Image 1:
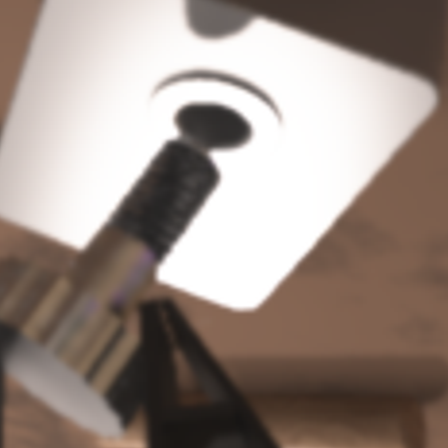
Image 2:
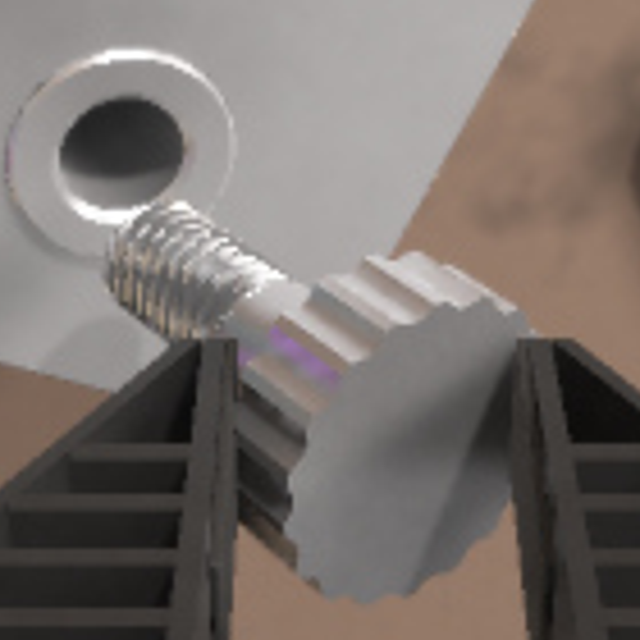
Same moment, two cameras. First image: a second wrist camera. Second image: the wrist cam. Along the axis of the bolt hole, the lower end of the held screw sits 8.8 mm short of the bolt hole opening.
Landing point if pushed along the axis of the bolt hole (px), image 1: (207, 108)
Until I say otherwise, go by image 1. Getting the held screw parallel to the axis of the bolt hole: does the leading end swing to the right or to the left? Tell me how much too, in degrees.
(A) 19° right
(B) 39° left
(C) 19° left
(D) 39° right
C
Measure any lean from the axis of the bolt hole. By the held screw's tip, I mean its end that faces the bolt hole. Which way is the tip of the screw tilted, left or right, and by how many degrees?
Right, 19 degrees
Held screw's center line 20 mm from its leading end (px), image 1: (108, 279)
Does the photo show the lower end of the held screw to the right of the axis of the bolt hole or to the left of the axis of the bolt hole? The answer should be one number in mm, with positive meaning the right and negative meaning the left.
-1.4
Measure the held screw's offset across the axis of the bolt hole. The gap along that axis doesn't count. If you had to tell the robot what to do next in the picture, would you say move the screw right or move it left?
I'd say move it right.
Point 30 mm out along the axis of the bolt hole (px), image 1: (164, 319)
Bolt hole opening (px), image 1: (213, 126)
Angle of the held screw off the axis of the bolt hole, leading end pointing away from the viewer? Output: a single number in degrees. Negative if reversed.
-7
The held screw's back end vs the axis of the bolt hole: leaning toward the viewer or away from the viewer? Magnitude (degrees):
Away, 7°
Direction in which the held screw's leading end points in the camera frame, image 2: [-0.61, -0.42, 0.67]
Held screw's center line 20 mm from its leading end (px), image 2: (301, 364)
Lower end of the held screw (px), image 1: (193, 160)
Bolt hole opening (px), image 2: (123, 159)
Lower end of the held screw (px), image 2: (152, 254)
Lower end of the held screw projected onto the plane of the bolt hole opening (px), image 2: (128, 200)
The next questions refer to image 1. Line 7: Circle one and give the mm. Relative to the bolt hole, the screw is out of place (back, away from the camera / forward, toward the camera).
Forward, toward the camera, 3.7 mm
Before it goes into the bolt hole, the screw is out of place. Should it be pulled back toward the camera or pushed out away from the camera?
Pushed out
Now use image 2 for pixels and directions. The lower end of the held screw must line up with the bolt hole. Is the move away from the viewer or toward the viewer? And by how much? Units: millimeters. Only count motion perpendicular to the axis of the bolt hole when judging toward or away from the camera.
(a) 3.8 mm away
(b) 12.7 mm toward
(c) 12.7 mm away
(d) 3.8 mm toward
d
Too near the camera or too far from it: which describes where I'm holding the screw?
Too far from it.
